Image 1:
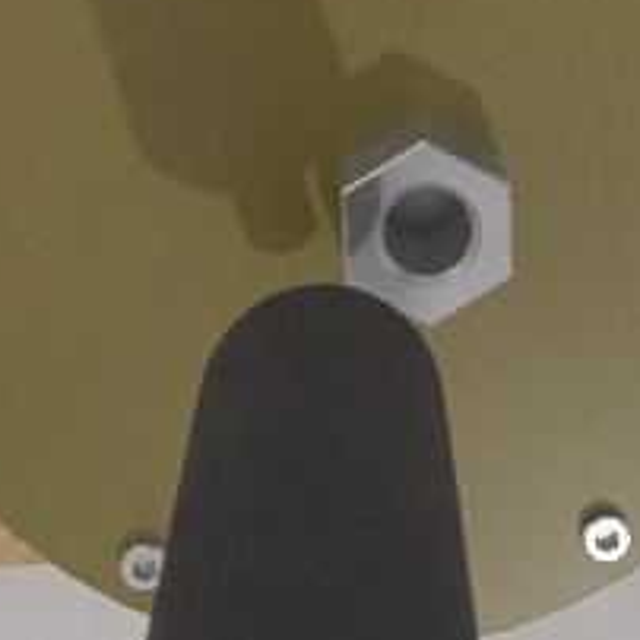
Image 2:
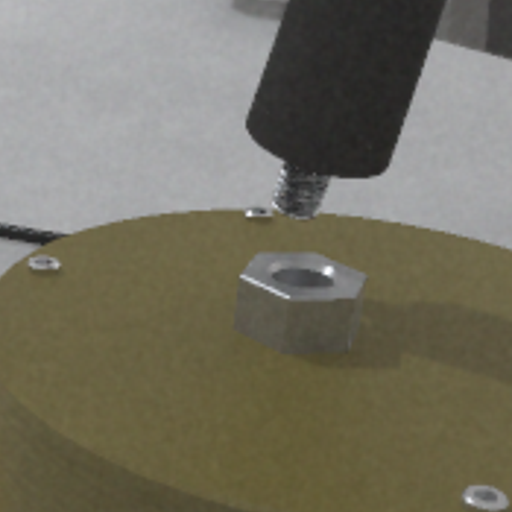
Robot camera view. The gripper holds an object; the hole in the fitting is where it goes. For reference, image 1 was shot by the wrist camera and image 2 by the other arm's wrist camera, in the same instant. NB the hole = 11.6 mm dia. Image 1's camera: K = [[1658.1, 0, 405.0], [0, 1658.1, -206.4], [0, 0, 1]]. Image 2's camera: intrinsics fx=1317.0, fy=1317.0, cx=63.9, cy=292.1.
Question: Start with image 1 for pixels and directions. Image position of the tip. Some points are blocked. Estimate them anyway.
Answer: [322, 384]
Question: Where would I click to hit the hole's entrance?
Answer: [428, 235]
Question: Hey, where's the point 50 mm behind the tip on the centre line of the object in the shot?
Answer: [318, 496]
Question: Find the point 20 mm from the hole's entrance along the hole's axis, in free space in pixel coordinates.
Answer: [441, 297]
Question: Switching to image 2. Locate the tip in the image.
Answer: [293, 208]
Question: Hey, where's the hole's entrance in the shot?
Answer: [303, 274]
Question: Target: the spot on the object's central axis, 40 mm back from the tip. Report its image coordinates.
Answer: [359, 21]
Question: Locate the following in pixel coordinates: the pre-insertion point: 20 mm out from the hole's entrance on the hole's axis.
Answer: [317, 171]
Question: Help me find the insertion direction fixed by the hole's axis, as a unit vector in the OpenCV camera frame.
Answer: [-0.06, 0.92, 0.39]
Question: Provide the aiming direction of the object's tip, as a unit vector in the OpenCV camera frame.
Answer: [-0.21, 0.82, 0.54]
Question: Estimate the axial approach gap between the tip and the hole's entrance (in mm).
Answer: 5 mm
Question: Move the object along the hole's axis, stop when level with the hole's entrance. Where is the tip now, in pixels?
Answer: [290, 233]
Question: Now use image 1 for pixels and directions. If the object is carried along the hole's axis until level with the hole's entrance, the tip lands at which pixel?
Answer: [321, 365]
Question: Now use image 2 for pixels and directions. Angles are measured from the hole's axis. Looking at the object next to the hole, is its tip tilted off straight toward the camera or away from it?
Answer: Its tip is tilted off away from the camera.
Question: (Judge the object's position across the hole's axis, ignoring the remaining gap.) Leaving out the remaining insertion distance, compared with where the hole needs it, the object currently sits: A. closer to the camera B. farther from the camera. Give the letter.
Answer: B
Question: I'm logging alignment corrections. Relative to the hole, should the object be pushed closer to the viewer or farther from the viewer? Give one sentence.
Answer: It should be pushed closer to the viewer.
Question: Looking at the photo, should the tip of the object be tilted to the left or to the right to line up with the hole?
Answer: To the right.
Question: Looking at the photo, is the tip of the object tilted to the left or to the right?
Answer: To the left.
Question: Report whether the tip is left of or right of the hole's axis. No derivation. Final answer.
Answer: left
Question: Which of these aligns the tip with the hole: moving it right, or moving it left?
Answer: right
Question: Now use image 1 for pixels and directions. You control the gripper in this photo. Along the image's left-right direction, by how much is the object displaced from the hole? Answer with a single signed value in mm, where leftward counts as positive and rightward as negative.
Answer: +15 mm
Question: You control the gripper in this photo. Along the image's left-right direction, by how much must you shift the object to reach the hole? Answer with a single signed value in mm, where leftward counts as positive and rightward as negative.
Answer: -15 mm
